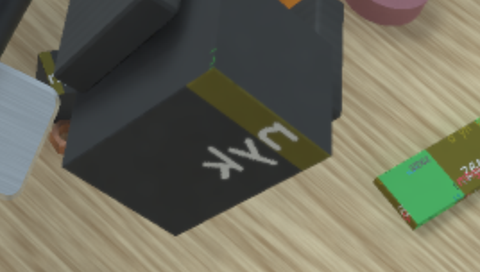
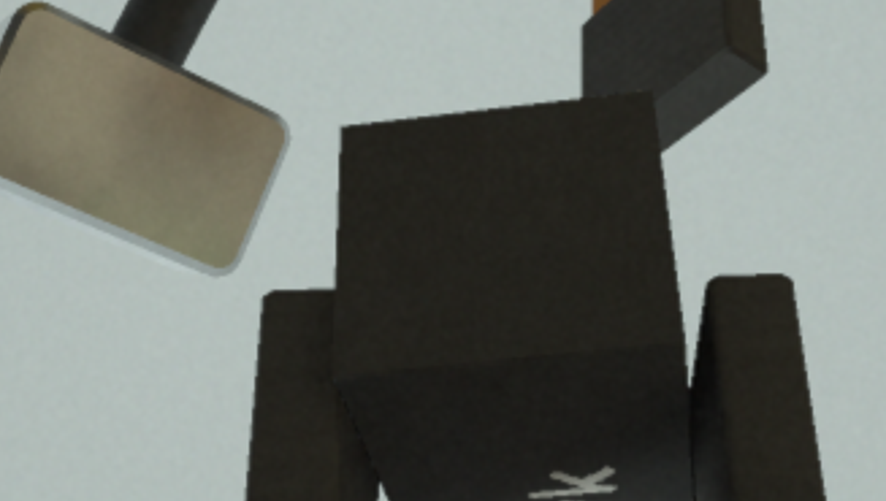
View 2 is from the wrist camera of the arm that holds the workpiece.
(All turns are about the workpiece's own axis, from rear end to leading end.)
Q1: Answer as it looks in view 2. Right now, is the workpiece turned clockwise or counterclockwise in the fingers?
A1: Counterclockwise
